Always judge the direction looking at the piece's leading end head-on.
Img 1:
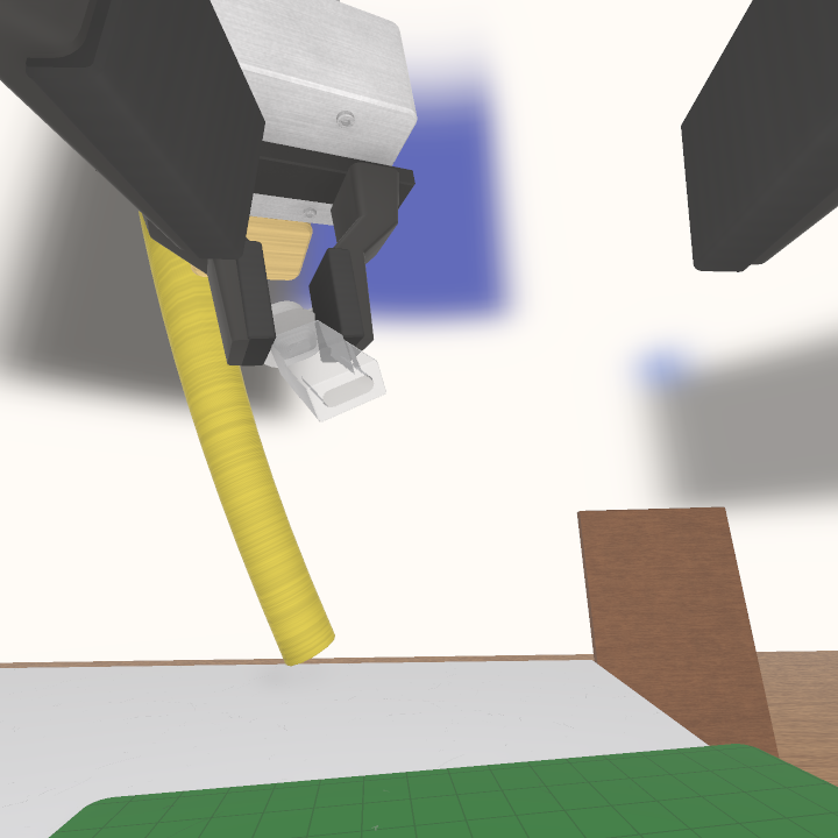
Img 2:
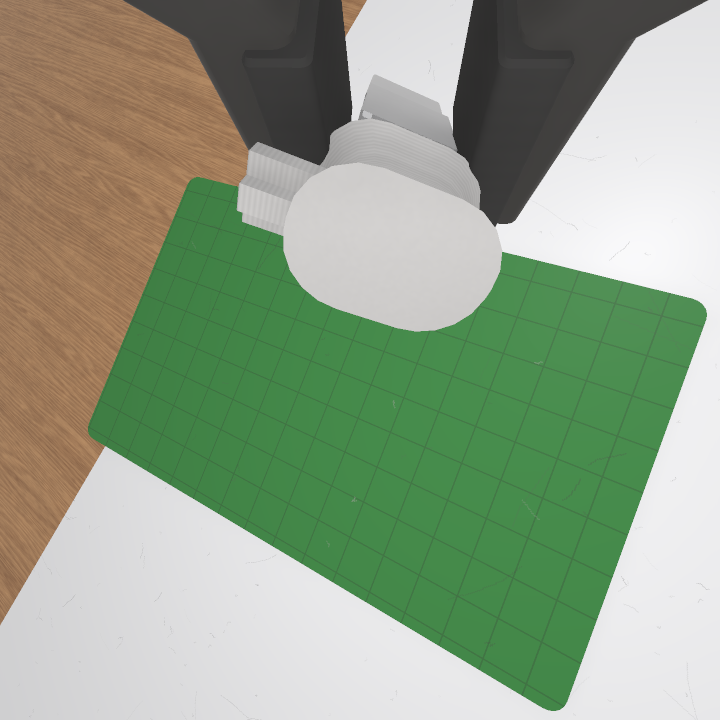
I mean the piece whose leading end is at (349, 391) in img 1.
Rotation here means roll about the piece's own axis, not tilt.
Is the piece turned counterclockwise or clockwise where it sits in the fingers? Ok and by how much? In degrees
counterclockwise, 19.4 degrees
